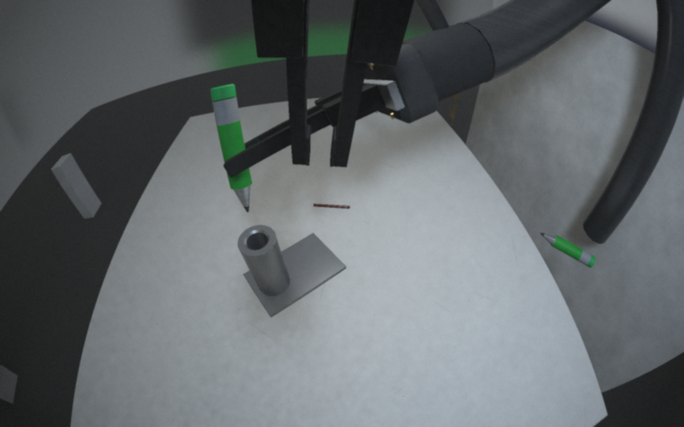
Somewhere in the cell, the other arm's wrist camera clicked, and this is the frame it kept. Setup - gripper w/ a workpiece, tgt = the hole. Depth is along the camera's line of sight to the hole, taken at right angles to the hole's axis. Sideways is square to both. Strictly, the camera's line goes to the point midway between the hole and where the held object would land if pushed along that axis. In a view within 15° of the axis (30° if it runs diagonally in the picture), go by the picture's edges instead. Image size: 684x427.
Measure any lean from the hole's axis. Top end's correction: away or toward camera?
toward

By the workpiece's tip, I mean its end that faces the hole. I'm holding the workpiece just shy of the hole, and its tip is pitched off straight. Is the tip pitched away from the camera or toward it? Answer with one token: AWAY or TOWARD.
TOWARD

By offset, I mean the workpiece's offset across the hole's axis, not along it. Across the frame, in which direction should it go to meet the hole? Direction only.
left

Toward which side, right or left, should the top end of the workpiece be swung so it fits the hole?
left
